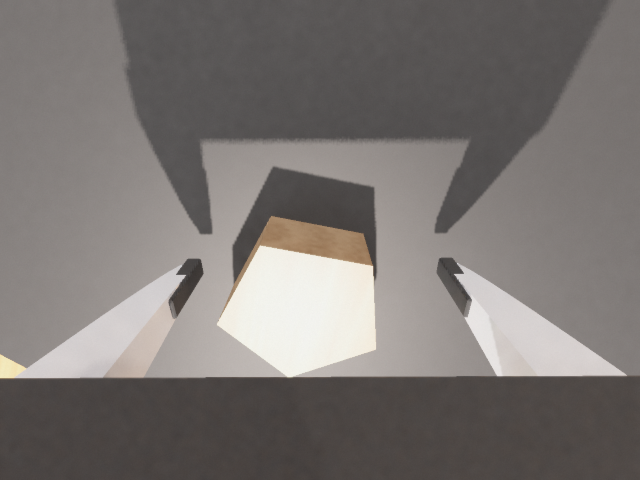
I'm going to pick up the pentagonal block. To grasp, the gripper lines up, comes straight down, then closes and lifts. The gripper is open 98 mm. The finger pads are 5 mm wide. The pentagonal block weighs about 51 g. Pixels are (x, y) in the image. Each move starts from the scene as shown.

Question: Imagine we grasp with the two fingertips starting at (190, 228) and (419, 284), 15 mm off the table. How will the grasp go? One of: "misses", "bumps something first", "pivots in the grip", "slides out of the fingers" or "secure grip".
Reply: secure grip

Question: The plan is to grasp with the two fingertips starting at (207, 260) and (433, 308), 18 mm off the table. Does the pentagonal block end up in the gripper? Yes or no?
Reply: Yes

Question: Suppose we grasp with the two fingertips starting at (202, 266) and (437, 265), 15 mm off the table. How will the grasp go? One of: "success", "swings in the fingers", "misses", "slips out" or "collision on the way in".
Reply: success

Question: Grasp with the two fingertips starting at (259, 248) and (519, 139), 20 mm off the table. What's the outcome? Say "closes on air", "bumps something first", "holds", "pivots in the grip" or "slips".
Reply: bumps something first

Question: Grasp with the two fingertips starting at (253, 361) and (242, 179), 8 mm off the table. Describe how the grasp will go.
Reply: It slips out as the fingers close.

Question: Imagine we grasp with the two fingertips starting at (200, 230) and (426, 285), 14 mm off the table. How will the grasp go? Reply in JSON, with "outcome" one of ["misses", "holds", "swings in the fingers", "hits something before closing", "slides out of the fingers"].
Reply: {"outcome": "holds"}

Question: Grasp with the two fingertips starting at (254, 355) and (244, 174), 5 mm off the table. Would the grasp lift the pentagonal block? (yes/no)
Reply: no

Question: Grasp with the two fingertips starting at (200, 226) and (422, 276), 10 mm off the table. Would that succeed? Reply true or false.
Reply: true

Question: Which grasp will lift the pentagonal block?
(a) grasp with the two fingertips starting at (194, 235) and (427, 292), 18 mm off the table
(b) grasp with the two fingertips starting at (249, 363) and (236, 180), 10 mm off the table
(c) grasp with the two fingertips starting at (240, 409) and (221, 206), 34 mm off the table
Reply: (a)
